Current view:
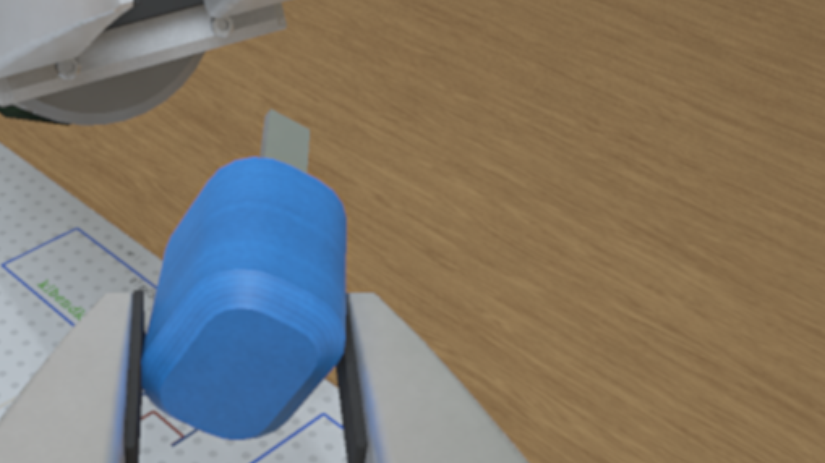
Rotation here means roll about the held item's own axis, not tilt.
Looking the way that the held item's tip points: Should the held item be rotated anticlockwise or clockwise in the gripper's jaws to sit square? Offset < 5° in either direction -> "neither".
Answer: anticlockwise
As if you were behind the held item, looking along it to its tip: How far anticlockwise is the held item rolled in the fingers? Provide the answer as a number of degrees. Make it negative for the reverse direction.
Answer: -28
